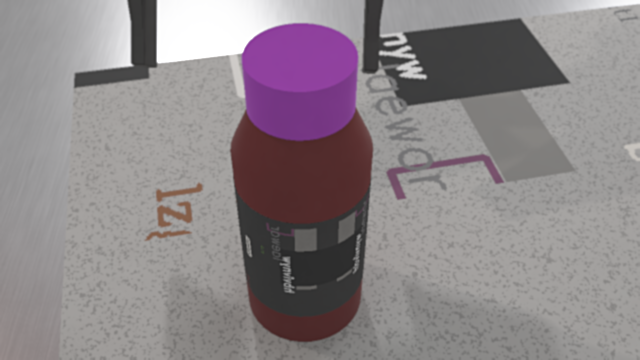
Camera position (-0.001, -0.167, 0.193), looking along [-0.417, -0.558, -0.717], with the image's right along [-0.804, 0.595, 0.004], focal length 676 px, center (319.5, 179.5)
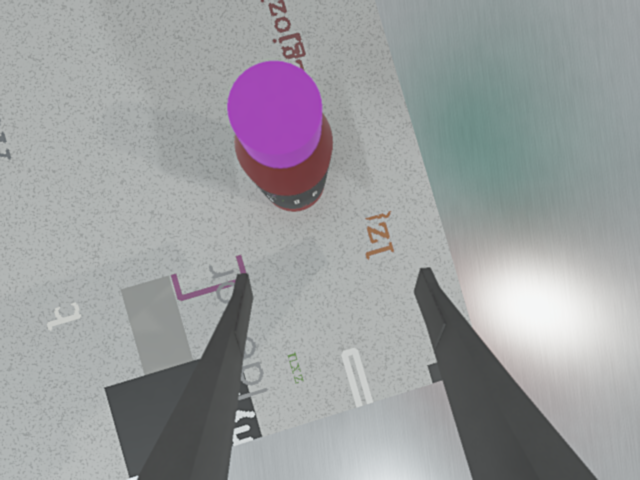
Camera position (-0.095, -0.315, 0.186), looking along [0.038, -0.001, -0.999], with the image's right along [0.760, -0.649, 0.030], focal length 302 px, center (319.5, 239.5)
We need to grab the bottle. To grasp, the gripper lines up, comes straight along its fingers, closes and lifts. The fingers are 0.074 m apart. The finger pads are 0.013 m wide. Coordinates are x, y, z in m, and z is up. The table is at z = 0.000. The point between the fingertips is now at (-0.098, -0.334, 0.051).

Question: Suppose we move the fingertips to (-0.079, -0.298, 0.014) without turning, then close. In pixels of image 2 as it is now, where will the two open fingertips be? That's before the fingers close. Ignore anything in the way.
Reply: (247, 207) and (377, 203)

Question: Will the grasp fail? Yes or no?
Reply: Yes

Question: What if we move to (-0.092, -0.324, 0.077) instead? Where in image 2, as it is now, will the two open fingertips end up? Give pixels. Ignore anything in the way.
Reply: (230, 260) and (434, 254)

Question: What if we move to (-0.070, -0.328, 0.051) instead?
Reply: (290, 234) and (453, 230)

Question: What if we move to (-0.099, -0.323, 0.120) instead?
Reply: (149, 289) and (486, 278)

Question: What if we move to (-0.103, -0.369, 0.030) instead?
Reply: (295, 338) and (438, 332)

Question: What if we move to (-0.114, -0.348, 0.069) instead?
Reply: (231, 347) and (423, 339)

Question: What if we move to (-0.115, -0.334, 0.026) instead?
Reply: (236, 300) and (376, 295)
